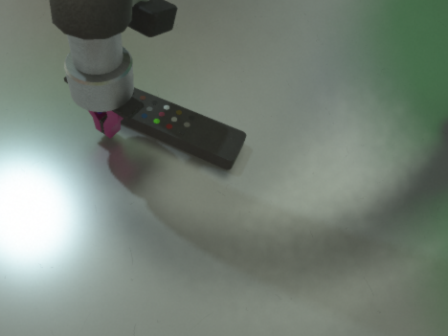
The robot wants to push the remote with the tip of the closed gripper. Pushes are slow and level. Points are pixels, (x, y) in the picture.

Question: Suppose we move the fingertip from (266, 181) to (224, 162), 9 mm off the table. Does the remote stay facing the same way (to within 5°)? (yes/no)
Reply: yes
